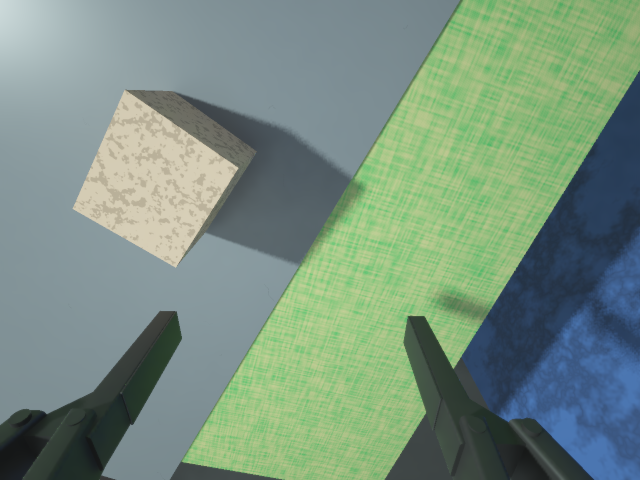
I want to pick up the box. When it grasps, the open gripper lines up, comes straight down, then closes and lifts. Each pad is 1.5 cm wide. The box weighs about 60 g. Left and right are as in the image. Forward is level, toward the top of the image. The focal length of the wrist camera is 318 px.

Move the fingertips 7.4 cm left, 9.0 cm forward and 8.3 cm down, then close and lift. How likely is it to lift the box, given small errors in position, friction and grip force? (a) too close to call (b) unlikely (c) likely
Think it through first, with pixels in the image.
Open fingertips: (77, 94) and (253, 98)
Their height above the table: 2.6 cm
Way in: clear.
The fingers overlap it by 2.6 cm from their tips.
They meet a corner or a slope.
That's too steep for friction to hold.
Answer: b
